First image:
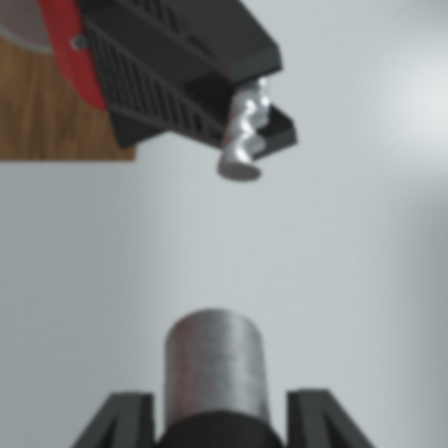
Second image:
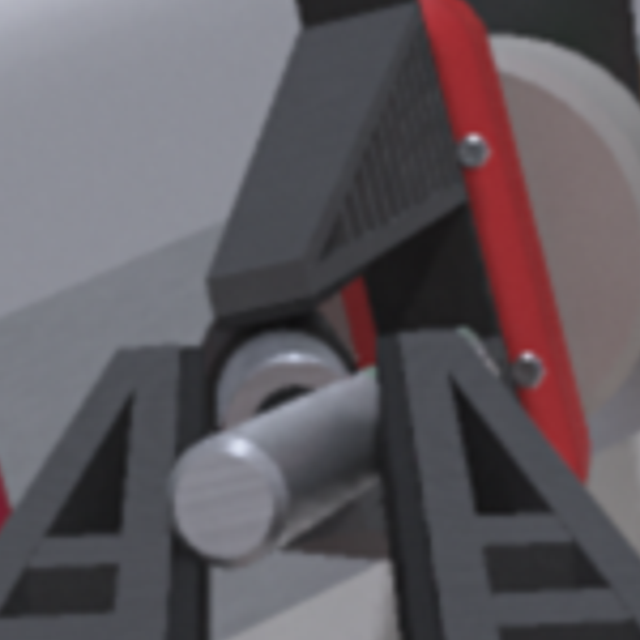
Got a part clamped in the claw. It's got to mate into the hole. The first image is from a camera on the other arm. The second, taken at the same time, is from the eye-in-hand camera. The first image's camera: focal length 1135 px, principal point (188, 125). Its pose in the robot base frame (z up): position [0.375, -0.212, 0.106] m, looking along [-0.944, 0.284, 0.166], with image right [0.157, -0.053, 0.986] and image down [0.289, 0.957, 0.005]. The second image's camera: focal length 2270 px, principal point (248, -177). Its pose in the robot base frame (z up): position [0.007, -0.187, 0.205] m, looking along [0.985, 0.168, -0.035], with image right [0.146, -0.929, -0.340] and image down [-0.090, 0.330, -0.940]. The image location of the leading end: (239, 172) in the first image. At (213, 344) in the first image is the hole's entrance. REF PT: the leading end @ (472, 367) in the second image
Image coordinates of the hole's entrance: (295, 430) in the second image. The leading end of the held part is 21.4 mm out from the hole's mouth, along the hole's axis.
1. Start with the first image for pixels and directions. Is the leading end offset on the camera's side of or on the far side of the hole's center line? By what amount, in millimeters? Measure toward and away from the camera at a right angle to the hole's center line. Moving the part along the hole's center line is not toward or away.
Camera's side, 16.3 mm
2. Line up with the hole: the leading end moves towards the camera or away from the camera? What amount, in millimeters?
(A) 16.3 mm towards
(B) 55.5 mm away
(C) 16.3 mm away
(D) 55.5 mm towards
C
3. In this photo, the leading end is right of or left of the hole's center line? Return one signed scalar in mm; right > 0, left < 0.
5.8
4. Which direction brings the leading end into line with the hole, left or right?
Left
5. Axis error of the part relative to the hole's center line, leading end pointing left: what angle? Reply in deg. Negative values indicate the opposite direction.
5
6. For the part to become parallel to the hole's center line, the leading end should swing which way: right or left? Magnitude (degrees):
Right, 5°
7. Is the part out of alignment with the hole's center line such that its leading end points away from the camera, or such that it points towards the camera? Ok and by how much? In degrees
Towards, 17°
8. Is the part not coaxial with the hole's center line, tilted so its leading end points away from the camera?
No
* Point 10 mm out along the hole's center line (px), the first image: (211, 301)
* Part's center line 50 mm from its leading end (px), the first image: (251, 102)
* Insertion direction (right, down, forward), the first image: [0.01, 0.51, -0.86]
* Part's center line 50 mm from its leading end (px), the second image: (348, 435)
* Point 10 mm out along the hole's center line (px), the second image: (302, 446)
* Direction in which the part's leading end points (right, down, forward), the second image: [0.27, 0.13, 0.95]
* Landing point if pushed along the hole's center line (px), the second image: (443, 340)
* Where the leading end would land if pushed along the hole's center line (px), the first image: (247, 254)
